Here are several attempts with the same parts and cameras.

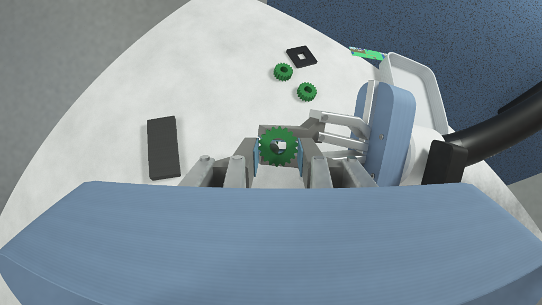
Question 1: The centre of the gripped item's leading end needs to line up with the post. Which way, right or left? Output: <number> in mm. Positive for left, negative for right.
+3.1
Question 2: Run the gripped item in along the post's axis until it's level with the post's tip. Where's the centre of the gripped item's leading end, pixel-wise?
(277, 144)

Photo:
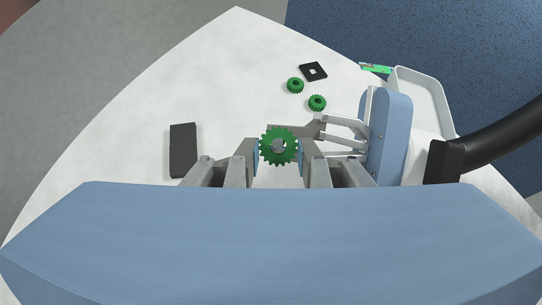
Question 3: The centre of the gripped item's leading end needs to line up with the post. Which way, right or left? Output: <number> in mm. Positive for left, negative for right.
+0.5
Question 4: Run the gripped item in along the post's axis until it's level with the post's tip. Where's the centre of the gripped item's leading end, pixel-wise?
(278, 142)

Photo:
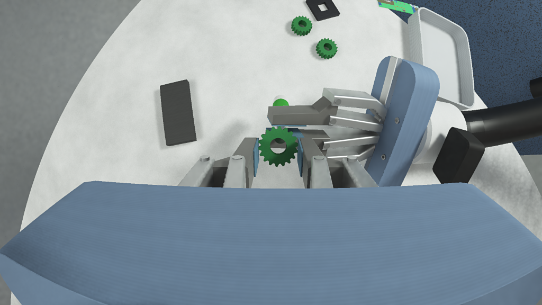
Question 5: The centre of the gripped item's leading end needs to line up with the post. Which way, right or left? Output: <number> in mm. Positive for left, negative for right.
-1.3
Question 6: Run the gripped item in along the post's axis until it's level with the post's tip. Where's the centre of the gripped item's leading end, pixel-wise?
(278, 141)

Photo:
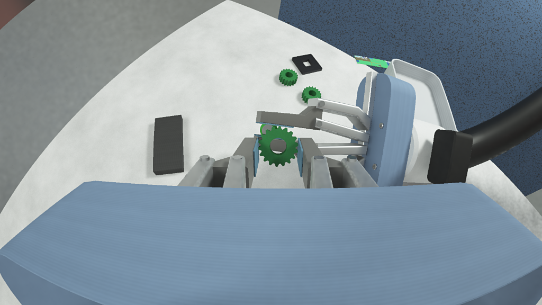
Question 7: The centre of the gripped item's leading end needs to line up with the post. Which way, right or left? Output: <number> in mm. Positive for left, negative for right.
+6.4
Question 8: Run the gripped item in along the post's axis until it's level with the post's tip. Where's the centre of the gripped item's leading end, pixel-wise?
(277, 144)

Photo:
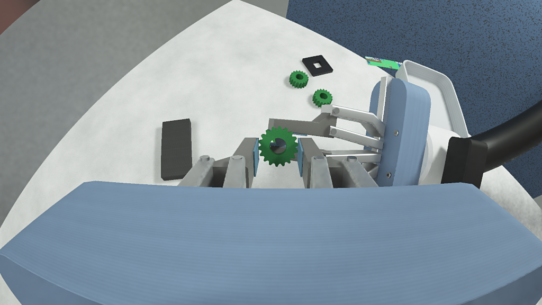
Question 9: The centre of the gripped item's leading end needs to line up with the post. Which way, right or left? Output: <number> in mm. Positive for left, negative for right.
-2.1
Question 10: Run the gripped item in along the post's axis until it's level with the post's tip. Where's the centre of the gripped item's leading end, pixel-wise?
(278, 145)

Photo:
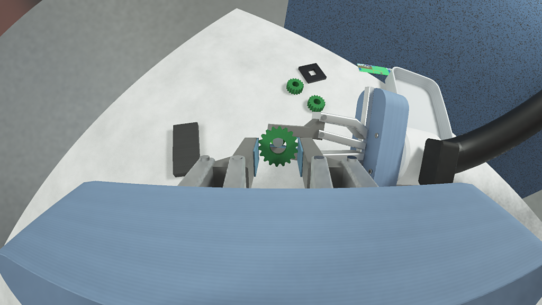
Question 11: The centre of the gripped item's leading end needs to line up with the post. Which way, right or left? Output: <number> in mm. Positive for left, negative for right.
0.0
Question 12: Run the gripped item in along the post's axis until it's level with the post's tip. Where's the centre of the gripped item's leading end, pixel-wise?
(278, 141)

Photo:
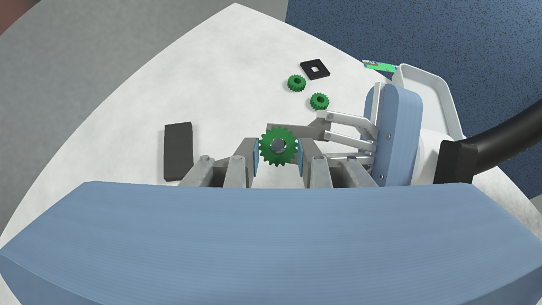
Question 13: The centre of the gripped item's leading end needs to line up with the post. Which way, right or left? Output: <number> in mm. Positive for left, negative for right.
0.0
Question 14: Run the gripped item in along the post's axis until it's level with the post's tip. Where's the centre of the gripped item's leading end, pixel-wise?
(278, 144)

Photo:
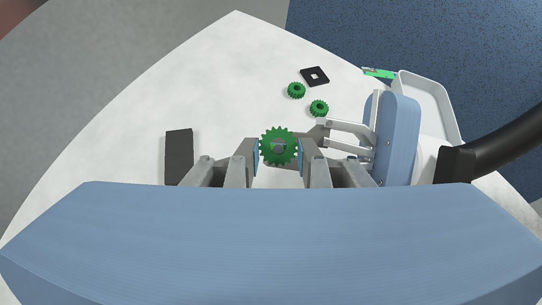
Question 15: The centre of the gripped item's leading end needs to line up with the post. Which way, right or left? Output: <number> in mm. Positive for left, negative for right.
0.0
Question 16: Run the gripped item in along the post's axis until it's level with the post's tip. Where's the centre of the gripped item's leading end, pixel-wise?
(278, 144)
